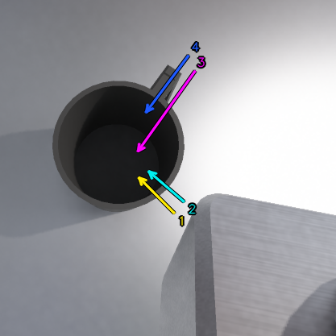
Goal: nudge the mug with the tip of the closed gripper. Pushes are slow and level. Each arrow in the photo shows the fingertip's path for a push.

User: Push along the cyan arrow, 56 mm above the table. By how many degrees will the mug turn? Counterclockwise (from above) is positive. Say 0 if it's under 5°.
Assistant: 0
